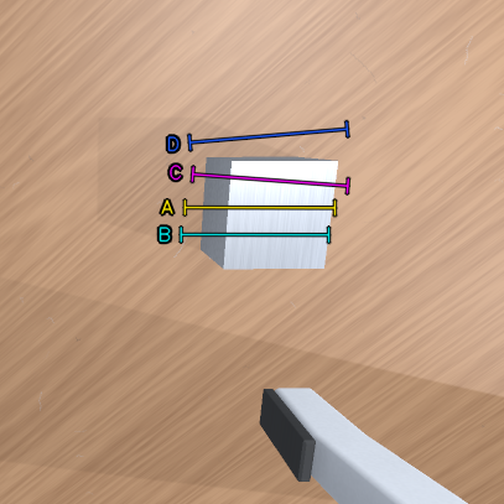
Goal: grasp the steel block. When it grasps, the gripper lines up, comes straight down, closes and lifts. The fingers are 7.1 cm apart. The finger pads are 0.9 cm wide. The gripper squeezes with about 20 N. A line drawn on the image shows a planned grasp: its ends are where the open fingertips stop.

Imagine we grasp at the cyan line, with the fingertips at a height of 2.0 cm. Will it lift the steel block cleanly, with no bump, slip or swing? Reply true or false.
true
